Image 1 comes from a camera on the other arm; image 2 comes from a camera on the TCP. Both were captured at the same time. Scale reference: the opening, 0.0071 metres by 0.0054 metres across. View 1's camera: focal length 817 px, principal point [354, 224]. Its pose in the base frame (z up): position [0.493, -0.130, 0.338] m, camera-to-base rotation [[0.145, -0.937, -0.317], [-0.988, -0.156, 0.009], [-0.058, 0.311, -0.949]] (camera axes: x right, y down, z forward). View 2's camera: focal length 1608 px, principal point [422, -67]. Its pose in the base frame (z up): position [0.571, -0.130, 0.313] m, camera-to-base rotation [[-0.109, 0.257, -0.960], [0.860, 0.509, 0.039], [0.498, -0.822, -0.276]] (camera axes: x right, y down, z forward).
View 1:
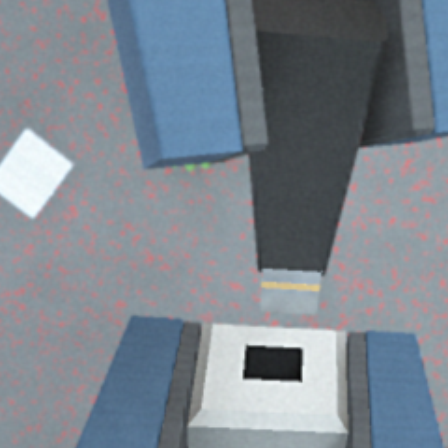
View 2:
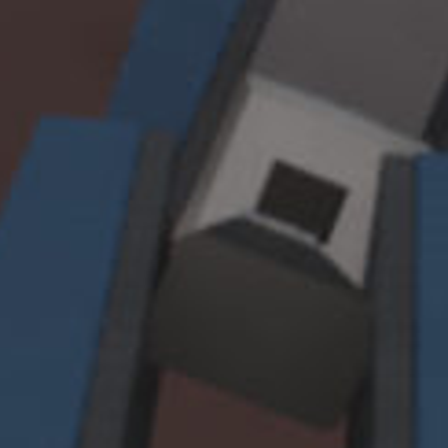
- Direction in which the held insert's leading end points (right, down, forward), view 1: [-0.11, 0.76, 0.64]
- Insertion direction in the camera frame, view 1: [-0.11, 0.76, 0.64]
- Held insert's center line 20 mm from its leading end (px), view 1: [300, 163]
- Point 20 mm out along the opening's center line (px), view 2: [302, 230]
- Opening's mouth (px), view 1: [273, 363]
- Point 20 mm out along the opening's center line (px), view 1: [283, 238]
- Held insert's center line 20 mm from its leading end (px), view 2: [265, 287]
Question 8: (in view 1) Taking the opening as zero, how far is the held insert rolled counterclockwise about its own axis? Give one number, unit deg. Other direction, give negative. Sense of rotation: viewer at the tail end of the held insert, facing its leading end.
0
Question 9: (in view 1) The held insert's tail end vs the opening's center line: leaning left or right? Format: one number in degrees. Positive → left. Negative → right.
0
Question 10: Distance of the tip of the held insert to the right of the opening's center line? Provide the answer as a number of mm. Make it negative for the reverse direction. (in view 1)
1.2
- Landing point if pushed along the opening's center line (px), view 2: [270, 237]
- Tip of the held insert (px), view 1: [288, 299]
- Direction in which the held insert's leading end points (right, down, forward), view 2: [-0.08, 0.06, 0.99]
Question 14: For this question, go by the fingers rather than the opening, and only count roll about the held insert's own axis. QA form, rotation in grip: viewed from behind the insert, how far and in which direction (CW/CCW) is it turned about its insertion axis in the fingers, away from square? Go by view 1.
17° CW
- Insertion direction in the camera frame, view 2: [-0.08, 0.06, 0.99]
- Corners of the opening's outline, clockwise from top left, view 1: [245, 344], [303, 347], [302, 382], [242, 379]
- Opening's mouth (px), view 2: [300, 202]
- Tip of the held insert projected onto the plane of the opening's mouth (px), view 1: [285, 340]
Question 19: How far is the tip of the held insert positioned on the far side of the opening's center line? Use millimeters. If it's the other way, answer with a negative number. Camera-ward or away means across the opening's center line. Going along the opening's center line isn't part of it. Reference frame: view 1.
3.8
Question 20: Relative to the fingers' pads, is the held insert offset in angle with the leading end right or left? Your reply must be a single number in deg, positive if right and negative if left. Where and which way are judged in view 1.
0
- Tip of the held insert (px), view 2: [269, 248]
